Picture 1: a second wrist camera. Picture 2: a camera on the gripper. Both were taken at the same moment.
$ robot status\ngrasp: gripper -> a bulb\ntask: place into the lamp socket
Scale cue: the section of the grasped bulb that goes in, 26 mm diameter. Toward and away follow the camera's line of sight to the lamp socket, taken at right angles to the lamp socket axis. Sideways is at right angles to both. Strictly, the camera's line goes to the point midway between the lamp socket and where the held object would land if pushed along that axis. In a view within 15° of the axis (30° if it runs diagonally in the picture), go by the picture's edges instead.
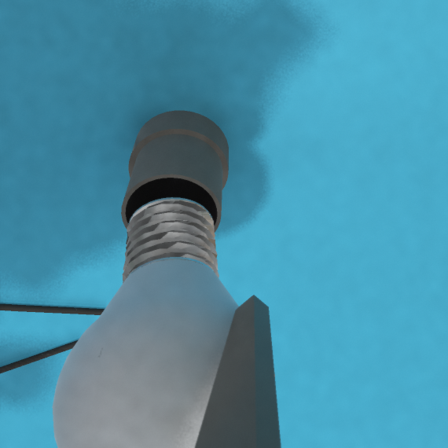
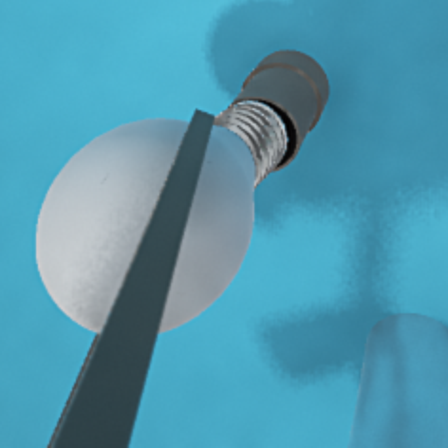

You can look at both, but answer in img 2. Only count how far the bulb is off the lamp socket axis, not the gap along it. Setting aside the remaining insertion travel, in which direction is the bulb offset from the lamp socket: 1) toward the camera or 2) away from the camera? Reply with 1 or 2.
1

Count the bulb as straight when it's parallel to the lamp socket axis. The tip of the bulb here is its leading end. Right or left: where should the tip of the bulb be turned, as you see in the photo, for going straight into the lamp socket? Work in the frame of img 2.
left

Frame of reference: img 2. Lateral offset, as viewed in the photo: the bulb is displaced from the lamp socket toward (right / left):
Left

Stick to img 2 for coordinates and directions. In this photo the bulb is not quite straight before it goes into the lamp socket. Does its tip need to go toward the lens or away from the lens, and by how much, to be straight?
Toward the lens, 2°
